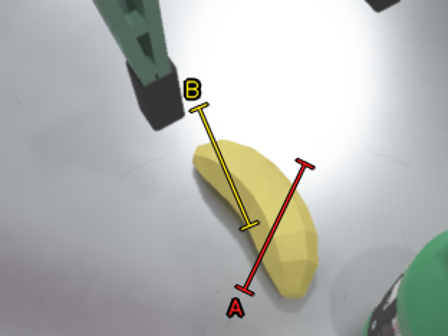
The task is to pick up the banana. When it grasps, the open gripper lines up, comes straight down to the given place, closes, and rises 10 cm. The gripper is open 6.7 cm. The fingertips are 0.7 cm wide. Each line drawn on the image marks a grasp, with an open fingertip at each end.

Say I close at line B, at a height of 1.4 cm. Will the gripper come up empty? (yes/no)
yes
